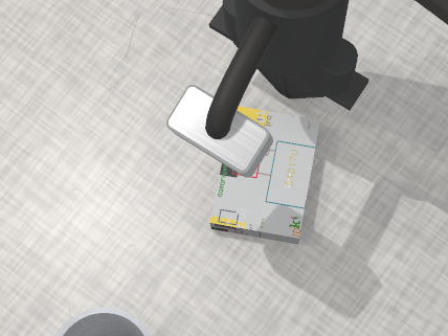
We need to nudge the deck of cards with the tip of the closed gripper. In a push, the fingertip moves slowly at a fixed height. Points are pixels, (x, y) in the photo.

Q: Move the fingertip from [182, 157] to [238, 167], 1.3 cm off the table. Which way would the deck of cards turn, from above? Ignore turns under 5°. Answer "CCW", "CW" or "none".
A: none
